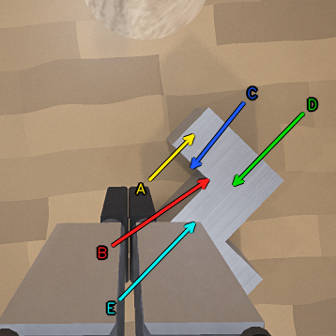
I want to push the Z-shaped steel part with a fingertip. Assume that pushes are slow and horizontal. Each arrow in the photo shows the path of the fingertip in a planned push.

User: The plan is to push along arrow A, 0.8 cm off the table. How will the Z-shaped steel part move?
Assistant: It slides, and turns clockwise by about 25° (seen from above).
